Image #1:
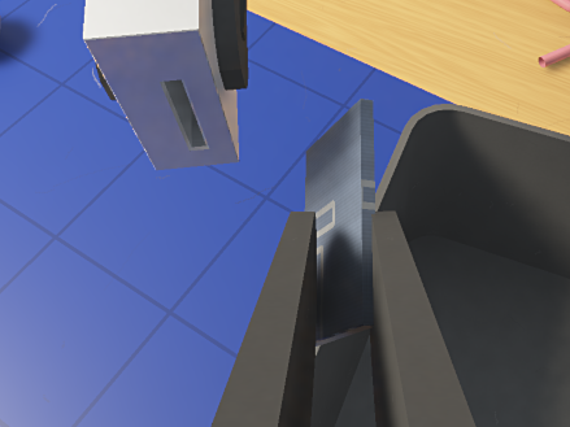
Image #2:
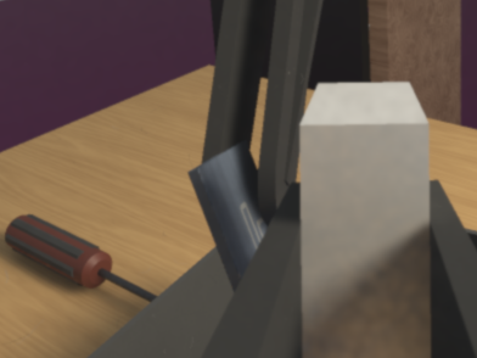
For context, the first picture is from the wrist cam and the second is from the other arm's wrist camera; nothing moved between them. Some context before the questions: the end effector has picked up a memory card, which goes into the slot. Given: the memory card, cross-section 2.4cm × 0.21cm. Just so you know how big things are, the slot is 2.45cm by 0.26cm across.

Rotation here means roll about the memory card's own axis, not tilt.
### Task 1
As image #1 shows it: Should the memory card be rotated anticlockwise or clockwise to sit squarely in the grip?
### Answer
Anticlockwise

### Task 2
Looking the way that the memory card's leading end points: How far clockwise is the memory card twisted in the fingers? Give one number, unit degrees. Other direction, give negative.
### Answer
+22
